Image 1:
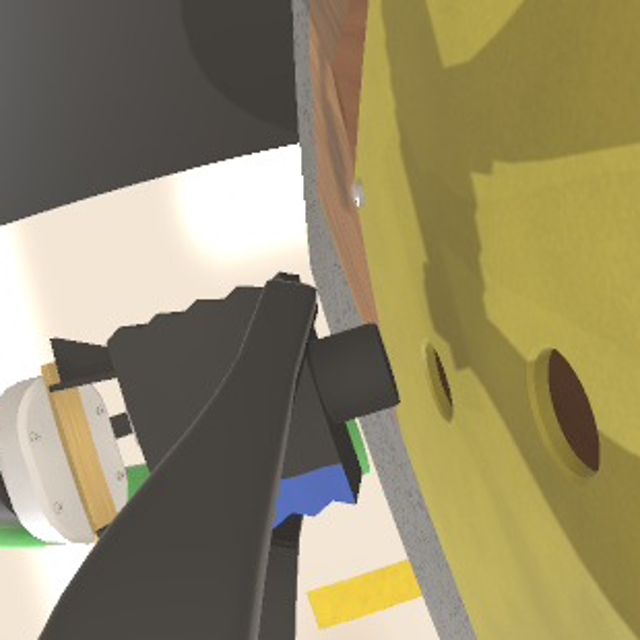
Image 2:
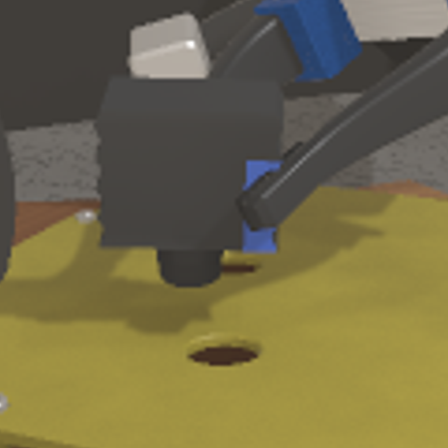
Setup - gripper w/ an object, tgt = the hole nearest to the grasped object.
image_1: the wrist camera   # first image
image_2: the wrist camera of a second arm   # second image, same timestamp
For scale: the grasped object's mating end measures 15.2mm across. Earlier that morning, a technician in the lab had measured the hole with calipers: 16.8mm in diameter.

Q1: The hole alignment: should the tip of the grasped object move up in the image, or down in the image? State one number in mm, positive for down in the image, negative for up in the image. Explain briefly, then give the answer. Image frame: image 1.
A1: Tip at (387,362), hole at (436,380)
Gap along the axis ≈ 11.9 mm
Pushed straight in, it lands at (450,344)
Its miss has a component of 30.4 px up in the image
Scale that way ≈ 5.19 px/mm
Offset = 30.4 / 5.19 = 5.9 mm
So: 5.9
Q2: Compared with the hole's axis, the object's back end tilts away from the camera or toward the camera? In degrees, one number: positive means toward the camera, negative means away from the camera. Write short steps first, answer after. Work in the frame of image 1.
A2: If it were straight, the object would be seen about 81° from end-on
It's seen about 93° from end-on
Its back end leans 93 - 81 = 12° away from the camera, so its tip points toward the camera
So: -12
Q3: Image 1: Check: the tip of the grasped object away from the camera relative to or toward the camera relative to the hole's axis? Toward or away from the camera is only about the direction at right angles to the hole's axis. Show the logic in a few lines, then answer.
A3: Image 1: tip at (387,362), hole at (436,380)
Image 2: tip at (190,271), hole at (223,349)
Let g be the gap along the axis, d the offset away from image 1's camera, and s the offset downward in image 1
s ≈ -5.8 mm
In image 1 it looks 7.3 mm out along the axis: 0.97 g + 0.22 d + 0.01 s = 7.3
In image 2 it looks 18.3 mm out along the axis: 0.92 g - 0.39 d + 0.03 s = 18.3
Solving: g = 11.9 mm, d = -19.2 mm
So: Toward
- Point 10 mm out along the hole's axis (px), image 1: (390,394)
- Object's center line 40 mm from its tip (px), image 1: (181,426)
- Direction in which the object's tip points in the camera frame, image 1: [0.95, -0.29, 0.10]
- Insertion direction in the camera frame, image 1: [0.91, -0.26, 0.31]
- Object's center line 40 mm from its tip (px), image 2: (190,115)
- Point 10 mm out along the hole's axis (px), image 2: (222,307)
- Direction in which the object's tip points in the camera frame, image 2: [-0.05, 0.76, 0.64]
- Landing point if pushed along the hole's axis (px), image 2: (191,319)
